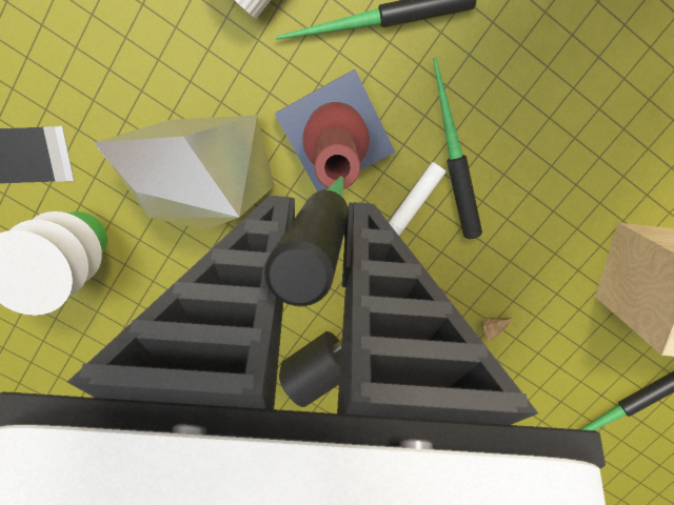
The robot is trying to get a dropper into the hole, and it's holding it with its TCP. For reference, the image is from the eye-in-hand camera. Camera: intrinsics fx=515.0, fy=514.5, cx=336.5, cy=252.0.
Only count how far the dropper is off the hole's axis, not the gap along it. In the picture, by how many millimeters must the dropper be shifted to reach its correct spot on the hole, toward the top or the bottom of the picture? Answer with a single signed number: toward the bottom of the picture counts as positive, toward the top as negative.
-3.2 mm

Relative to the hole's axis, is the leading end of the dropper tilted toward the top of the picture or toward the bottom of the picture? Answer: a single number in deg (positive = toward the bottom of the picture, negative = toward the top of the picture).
3.0

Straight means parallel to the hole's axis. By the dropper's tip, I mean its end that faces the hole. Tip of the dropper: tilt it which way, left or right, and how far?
4.8° to the left

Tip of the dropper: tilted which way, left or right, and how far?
4.8° to the right
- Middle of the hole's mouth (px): (337, 167)
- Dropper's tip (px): (341, 178)
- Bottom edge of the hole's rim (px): (337, 180)
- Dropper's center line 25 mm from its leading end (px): (335, 191)
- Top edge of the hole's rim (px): (337, 154)
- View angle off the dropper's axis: 9.4 degrees

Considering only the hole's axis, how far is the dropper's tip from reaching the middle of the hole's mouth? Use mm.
Hard to tell when looking along the axis: probably 0 to 11 mm. A look from the side would help.
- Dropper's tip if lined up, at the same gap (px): (337, 169)
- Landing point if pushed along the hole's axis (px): (341, 176)
